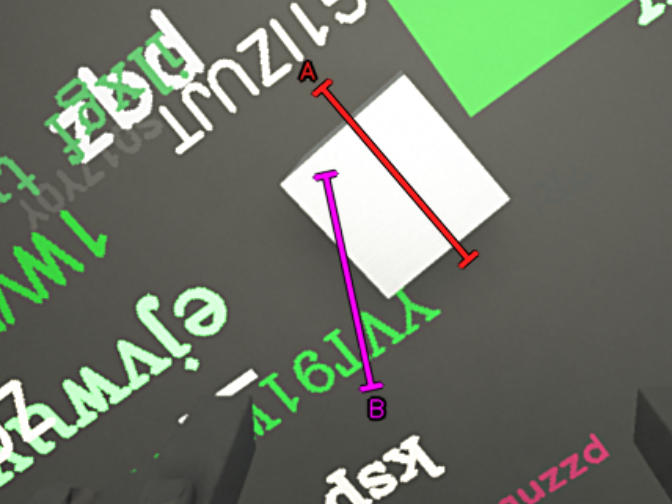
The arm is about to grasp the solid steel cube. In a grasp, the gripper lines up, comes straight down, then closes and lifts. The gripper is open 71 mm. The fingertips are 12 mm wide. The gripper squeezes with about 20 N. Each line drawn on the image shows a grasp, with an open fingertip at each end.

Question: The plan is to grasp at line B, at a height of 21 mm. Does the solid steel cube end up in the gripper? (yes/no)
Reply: no
